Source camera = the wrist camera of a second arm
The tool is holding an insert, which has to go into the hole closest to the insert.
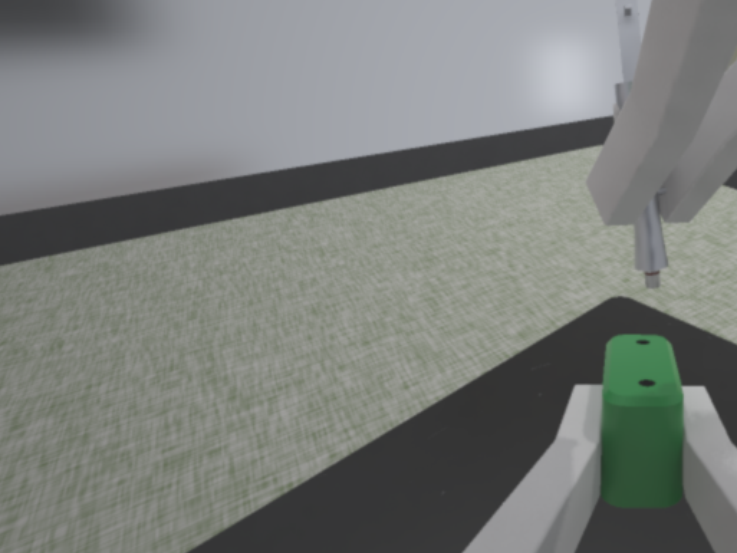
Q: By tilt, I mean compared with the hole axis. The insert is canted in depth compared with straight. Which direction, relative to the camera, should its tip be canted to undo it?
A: Toward the camera

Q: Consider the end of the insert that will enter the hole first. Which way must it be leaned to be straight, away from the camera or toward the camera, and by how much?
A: Toward the camera, 3°

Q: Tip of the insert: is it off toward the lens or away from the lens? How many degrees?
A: Away from the lens, 3°

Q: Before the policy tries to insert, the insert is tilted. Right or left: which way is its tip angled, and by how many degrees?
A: Right, 6 degrees

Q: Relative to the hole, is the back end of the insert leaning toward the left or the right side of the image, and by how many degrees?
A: Toward the left side, 6 degrees

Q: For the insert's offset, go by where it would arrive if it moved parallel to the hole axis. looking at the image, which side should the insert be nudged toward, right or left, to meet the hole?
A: left

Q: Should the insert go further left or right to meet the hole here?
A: left

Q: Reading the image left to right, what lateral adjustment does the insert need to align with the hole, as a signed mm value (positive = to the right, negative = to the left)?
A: -1 mm
